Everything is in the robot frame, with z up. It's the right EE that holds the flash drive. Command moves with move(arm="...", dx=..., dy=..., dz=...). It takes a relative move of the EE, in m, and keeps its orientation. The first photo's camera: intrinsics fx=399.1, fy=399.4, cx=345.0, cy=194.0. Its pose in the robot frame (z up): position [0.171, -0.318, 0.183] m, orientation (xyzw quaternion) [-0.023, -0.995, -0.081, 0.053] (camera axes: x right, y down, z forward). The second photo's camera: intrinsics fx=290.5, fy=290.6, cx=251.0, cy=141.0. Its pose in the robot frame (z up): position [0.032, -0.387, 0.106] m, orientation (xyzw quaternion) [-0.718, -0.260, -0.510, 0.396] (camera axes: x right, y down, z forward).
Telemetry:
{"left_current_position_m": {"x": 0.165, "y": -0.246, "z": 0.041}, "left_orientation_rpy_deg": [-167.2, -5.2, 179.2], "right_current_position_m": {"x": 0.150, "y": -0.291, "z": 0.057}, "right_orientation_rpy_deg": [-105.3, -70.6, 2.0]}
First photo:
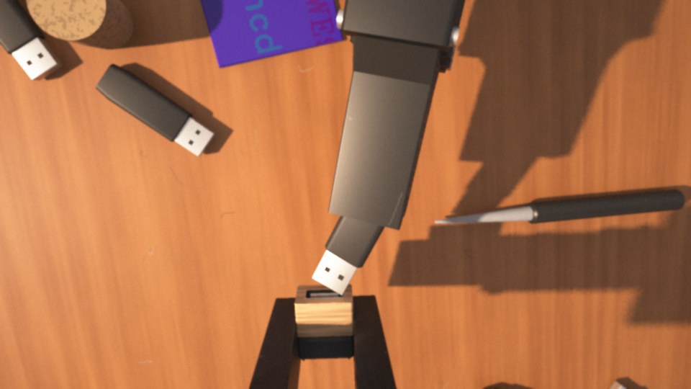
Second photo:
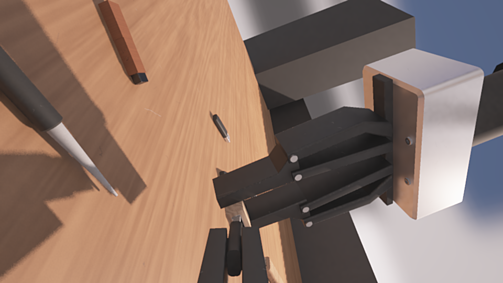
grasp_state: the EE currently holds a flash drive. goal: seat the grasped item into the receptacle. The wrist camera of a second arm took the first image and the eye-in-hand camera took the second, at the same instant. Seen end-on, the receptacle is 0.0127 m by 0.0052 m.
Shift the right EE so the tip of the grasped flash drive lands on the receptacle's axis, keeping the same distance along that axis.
move(arm="right", dx=0.002, dy=0.000, dz=0.001)
